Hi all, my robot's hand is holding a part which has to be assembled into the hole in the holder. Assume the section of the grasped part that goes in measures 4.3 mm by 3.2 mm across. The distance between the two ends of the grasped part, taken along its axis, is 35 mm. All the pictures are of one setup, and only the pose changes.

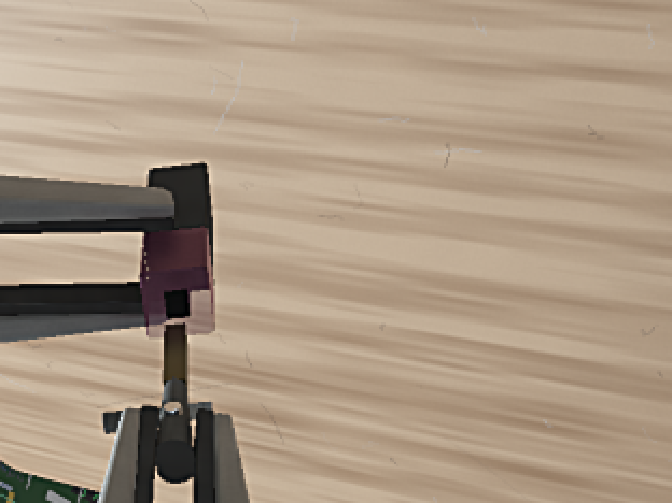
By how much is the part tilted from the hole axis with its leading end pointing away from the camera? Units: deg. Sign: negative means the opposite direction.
0

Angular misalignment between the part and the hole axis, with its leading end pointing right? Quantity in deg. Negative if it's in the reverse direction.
-1

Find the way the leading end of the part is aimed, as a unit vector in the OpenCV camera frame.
[0.07, -0.56, 0.83]

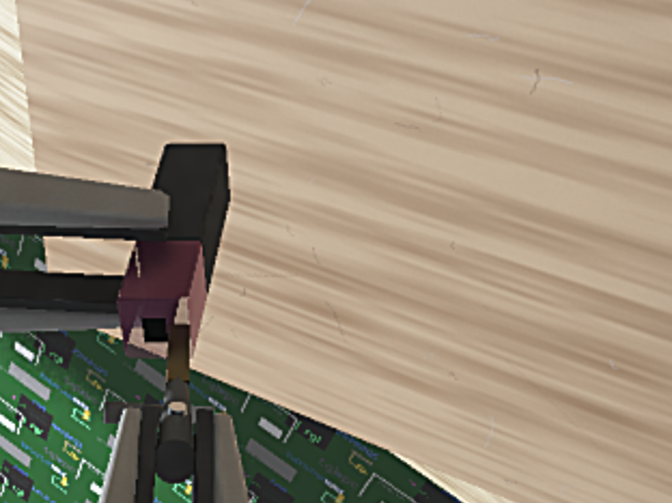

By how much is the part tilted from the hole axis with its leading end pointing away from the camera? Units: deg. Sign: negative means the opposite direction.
13

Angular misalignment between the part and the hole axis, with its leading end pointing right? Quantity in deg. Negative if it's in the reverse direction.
-6

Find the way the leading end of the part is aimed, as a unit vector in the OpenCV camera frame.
[0.08, -0.56, 0.82]

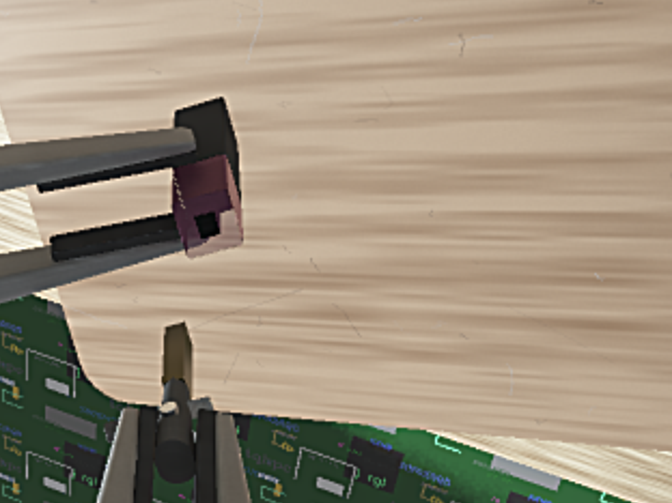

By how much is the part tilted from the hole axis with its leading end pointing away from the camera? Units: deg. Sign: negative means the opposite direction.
3

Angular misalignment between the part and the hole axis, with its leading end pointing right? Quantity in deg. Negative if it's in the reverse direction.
0

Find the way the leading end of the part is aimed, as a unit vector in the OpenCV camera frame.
[0.08, -0.56, 0.82]
